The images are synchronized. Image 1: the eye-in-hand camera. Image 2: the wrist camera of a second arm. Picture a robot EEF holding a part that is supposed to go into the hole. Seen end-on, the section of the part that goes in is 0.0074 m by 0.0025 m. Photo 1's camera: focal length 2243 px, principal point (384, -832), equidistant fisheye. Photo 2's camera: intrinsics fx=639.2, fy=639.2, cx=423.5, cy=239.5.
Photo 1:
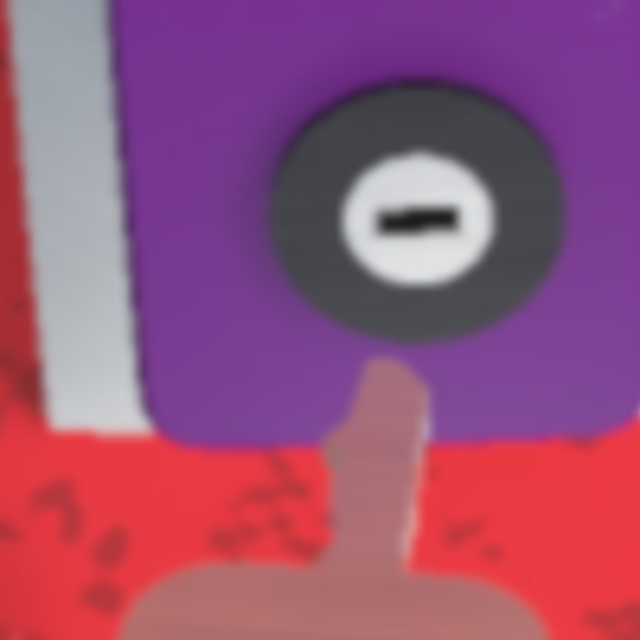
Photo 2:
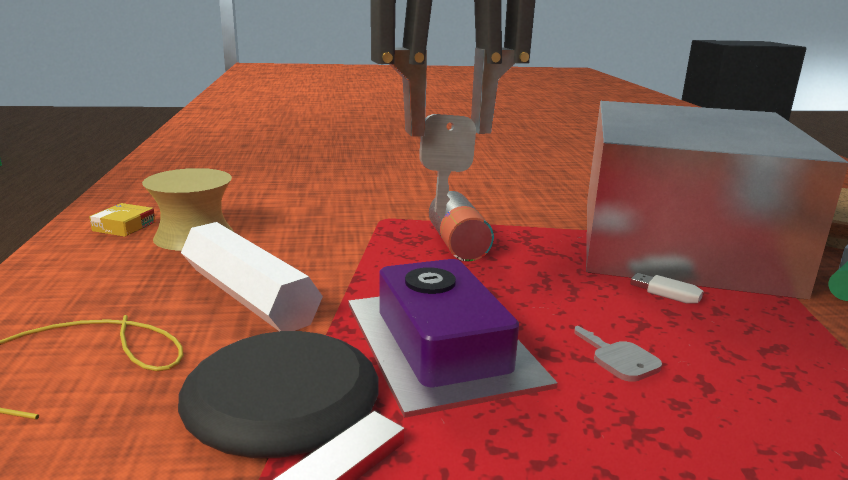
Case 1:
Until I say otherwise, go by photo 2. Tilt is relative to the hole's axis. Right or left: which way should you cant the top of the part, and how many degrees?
Left, 2 degrees
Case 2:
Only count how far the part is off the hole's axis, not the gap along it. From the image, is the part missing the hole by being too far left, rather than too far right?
No
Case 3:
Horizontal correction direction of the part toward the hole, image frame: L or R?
L
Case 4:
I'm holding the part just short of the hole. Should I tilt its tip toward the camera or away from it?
Away from the camera.
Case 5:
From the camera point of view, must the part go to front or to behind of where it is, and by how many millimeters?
To behind, 3.6 mm
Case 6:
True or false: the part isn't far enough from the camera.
True
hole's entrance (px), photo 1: (418, 220)
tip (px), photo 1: (383, 371)
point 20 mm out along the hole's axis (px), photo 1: (421, 323)
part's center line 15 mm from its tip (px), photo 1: (362, 499)
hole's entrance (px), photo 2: (430, 277)
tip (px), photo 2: (441, 217)
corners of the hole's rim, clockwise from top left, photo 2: (422, 277), (436, 275), (438, 278), (424, 280)
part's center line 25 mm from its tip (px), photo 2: (445, 169)
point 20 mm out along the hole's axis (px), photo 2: (431, 243)
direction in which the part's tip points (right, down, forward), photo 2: [-0.08, 0.98, 0.19]
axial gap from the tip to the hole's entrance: 36.3 mm
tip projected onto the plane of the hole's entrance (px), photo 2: (438, 281)
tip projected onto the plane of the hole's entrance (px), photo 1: (383, 174)
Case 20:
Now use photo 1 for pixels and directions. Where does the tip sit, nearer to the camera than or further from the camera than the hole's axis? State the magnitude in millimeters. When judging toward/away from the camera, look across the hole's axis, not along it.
nearer, 4.9 mm
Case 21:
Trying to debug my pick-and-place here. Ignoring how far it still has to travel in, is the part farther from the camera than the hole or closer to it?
Closer
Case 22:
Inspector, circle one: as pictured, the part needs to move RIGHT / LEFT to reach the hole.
Right
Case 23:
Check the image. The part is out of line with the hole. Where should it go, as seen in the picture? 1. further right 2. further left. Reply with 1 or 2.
1
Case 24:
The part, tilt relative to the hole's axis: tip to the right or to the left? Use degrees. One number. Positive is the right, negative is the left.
6
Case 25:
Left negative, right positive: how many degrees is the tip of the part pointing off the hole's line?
6°
